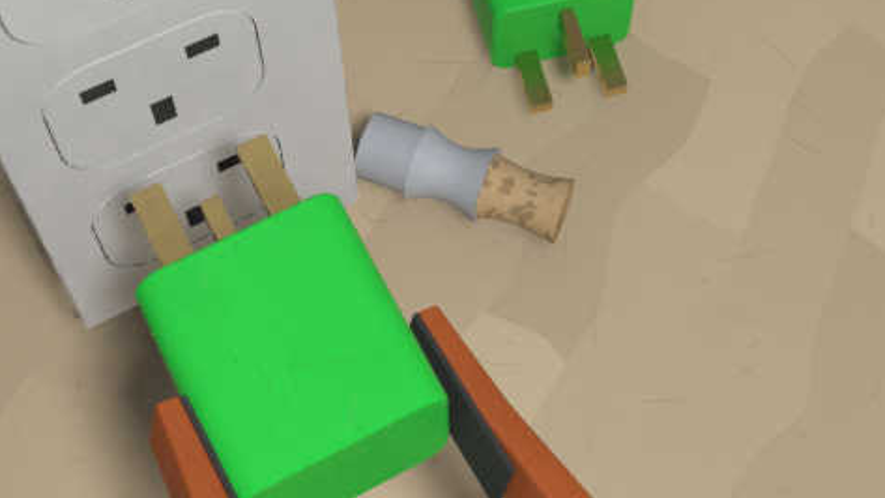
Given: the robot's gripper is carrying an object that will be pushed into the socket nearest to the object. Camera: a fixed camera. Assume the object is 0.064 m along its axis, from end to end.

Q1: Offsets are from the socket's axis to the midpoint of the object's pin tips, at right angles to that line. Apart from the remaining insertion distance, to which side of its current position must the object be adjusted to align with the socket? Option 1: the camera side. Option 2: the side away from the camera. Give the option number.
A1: 1
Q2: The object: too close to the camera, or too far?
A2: Too far
